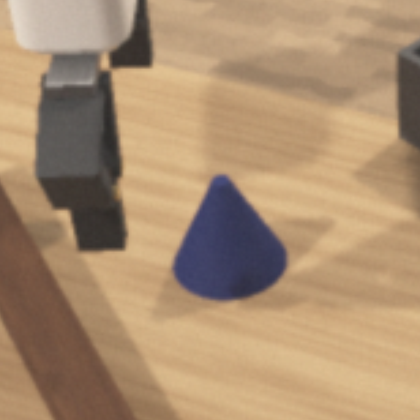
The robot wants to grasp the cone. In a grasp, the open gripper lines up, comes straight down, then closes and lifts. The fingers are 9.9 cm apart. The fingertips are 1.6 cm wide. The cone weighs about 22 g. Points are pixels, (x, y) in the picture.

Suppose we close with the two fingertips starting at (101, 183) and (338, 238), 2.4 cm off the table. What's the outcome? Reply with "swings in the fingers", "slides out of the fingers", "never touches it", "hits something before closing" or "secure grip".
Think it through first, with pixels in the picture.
Way in: clear.
The fingers overlap it by 1.6 cm from their tips.
Width at the pads: 2.1 cm
Once gripped, the pads press on it about 25° from head-on.
Weight: about 22 g
Center of mass: (227, 238), 0.1 cm horizontally from the middle of where it's gripped
The pads can hold that.
Answer: secure grip
